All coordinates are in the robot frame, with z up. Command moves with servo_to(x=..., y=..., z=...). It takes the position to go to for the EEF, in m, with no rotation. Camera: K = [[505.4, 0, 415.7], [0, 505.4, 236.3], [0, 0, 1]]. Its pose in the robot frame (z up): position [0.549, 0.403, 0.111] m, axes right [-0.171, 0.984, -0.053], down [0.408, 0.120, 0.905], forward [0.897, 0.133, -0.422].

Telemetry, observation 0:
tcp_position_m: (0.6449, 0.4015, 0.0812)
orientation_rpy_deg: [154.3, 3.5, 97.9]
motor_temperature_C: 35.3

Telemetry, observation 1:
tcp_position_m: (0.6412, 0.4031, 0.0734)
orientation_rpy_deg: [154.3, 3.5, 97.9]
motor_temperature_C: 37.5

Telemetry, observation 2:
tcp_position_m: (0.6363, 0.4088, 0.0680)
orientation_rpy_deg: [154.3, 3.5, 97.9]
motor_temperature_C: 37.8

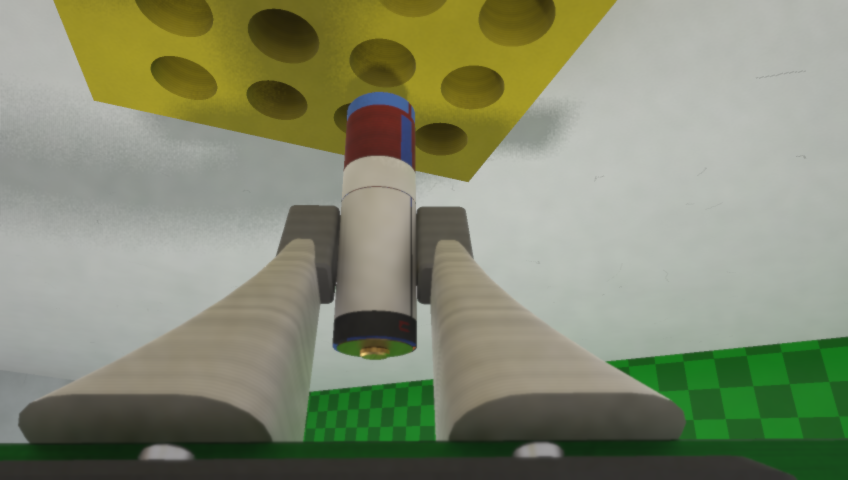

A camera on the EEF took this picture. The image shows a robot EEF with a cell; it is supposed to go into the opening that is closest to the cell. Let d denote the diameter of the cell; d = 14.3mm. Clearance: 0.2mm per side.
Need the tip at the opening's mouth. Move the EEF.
servo_to(x=0.6354, y=0.4080, z=0.0552)
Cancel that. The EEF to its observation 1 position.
servo_to(x=0.6412, y=0.4031, z=0.0734)
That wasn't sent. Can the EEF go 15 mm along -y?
servo_to(x=0.6363, y=0.3938, z=0.0680)
